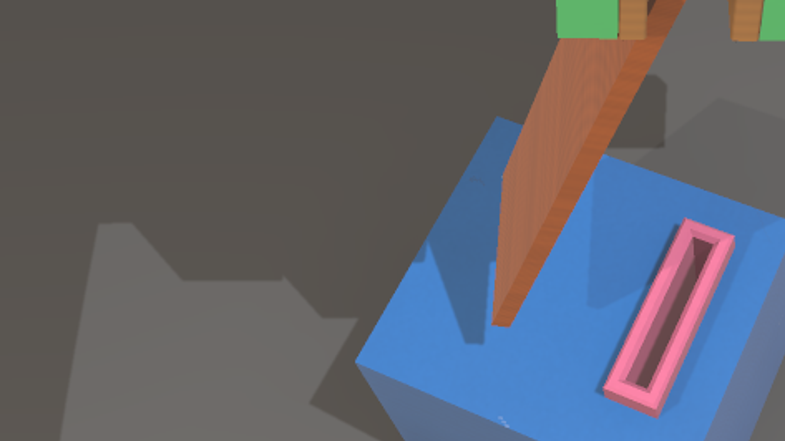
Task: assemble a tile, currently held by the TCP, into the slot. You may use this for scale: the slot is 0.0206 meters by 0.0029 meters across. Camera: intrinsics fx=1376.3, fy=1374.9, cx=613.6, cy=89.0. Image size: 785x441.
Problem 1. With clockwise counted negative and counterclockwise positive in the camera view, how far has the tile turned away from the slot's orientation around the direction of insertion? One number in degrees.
+23°

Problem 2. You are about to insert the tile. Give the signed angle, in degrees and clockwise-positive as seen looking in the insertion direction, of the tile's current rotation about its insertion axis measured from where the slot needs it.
-23°

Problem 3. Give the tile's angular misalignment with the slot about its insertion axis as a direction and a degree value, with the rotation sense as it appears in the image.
anticlockwise 23 deg

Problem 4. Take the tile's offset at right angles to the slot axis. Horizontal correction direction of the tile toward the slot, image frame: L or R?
R

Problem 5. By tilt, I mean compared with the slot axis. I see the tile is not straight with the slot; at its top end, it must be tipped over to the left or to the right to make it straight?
It must be tipped to the left.

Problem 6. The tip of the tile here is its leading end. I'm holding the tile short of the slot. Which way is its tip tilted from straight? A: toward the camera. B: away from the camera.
B

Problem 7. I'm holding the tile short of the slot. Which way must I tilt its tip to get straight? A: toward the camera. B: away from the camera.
A

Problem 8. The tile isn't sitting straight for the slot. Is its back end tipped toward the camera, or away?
Toward

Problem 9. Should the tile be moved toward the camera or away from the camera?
toward the camera
